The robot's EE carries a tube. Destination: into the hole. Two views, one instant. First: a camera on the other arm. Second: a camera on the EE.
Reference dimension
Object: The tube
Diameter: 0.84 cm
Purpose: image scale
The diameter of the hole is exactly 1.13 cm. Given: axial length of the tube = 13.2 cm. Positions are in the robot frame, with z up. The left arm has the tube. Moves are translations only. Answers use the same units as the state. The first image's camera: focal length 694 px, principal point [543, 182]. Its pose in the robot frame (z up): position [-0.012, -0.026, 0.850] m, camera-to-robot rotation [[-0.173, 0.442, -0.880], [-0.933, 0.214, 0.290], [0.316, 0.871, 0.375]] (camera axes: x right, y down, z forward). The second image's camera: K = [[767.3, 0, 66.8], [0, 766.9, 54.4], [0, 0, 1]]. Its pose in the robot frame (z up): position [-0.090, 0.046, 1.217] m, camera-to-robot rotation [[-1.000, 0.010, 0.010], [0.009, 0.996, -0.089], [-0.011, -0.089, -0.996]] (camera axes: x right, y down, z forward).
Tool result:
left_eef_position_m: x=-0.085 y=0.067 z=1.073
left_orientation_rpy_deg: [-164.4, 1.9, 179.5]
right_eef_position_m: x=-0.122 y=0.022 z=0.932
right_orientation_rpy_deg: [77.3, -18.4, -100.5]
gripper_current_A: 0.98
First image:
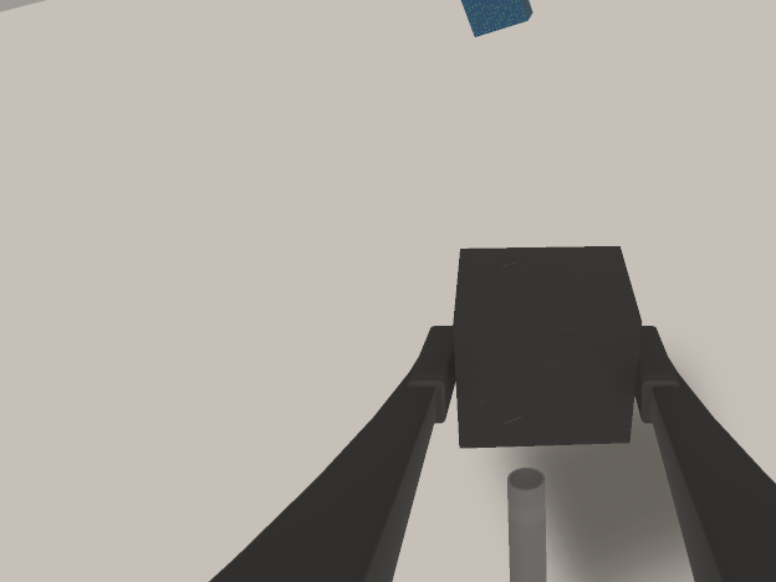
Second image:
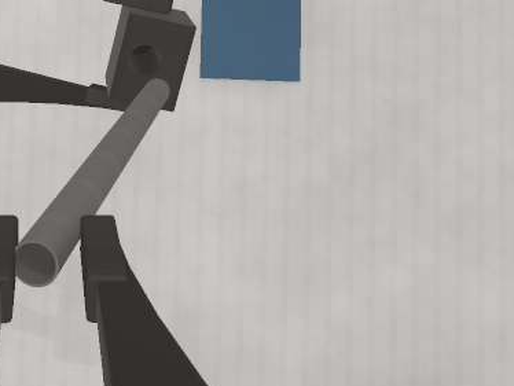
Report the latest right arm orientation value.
[77.3, -18.4, -100.5]

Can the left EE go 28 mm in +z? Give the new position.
x=-0.085 y=0.067 z=1.101
